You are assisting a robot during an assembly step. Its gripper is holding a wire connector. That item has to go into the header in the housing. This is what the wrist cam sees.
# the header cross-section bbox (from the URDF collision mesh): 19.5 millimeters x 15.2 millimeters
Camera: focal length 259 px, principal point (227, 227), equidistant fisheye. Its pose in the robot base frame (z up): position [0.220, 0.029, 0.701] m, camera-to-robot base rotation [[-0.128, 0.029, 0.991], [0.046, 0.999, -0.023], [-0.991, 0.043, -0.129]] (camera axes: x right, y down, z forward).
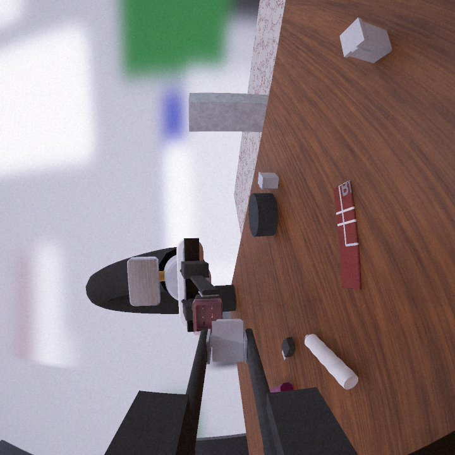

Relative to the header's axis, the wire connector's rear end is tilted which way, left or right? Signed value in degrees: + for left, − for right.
+3.9
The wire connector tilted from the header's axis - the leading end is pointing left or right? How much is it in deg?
Right, 3.9°
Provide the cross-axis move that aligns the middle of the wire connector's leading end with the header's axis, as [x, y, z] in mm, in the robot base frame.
[1.6, -0.8, 13.7]
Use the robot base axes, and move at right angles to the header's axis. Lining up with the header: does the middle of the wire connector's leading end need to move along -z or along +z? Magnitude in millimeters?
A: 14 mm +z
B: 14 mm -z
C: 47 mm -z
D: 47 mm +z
A
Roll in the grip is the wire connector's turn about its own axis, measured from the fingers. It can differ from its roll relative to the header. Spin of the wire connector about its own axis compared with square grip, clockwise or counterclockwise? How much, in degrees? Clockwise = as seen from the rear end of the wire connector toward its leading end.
Clockwise, 0.3°
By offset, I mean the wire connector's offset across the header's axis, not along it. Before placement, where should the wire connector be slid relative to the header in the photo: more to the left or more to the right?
It should be slid more to the left.
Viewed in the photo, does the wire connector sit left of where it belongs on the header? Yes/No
No
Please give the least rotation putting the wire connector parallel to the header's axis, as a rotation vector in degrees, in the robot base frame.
[-2, -2, -13]
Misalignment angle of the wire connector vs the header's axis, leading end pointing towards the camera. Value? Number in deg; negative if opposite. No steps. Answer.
-13.1
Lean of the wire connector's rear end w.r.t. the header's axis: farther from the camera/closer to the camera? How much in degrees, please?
Closer, 13.1°
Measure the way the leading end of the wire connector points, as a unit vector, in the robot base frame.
[0.96, 0.23, -0.15]
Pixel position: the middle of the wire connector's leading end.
(229, 335)
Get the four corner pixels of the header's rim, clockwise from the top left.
(195, 305), (218, 305), (219, 332), (196, 332)
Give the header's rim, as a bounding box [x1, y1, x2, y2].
[195, 305, 219, 332]
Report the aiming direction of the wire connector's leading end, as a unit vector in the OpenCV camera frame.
[0.04, 0.25, 0.97]
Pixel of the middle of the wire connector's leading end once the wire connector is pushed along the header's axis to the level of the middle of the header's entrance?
(228, 319)
